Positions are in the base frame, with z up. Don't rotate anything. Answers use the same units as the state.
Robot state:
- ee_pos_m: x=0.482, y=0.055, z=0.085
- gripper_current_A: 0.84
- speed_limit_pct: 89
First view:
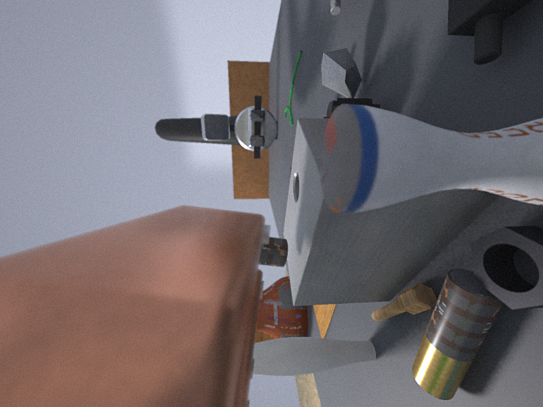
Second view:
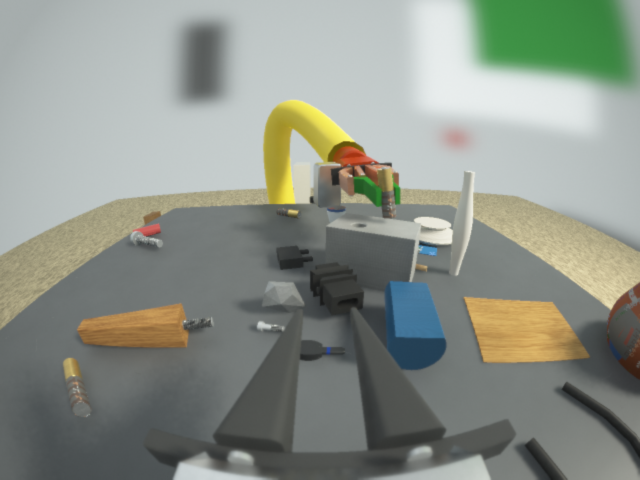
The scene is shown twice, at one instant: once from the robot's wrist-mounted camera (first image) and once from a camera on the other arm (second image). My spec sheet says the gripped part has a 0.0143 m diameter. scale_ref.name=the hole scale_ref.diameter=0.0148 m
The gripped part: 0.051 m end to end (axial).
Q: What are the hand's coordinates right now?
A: x=0.482, y=0.055, z=0.085

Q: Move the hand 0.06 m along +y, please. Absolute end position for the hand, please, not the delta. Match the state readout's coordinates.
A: x=0.482, y=0.115, z=0.085
